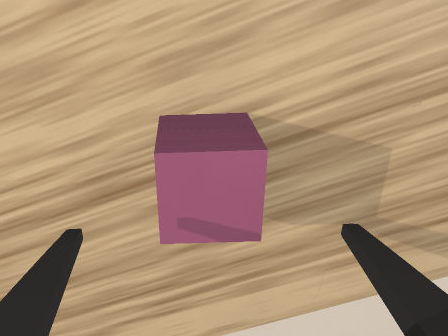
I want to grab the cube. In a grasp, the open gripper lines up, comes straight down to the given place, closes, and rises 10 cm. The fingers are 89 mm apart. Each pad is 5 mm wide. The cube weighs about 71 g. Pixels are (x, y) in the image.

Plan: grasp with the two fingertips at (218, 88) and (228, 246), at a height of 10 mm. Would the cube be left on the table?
No
